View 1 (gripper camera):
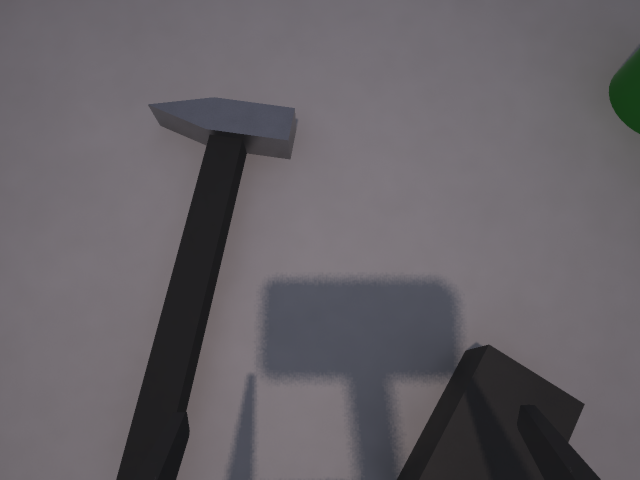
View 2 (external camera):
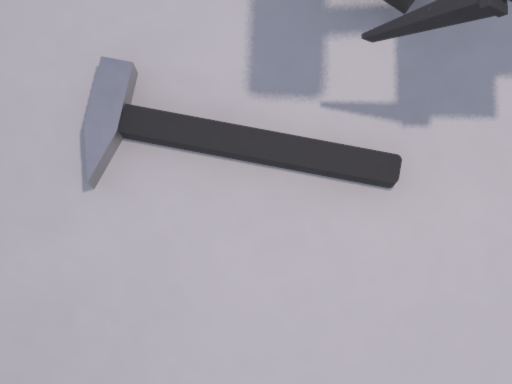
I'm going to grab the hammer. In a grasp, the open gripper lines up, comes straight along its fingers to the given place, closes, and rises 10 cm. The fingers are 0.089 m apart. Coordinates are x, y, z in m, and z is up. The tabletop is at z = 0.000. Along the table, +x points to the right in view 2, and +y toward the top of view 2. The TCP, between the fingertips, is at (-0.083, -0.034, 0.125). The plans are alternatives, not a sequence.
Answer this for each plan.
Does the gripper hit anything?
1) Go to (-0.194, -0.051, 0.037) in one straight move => No
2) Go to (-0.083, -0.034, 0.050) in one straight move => No
